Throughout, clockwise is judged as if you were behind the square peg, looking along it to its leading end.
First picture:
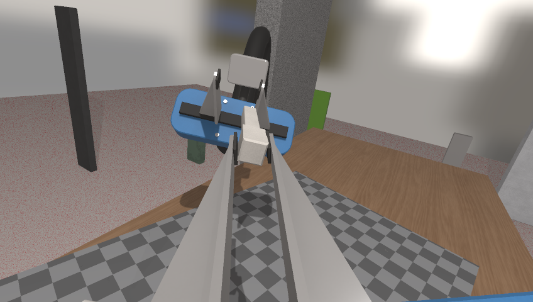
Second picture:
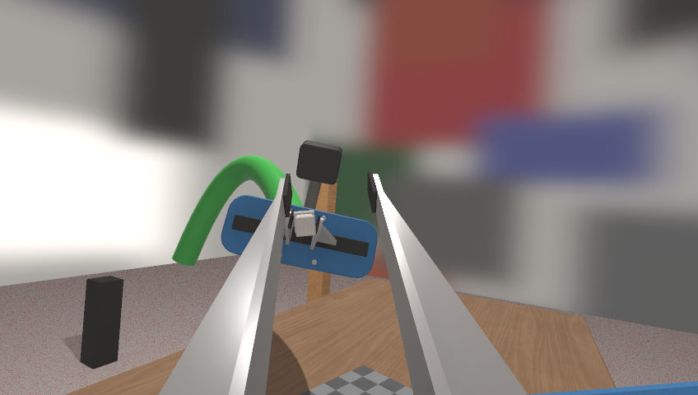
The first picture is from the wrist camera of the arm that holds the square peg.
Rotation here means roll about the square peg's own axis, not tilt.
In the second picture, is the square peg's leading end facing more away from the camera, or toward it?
toward

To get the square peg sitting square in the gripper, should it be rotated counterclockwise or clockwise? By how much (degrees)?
17° counterclockwise
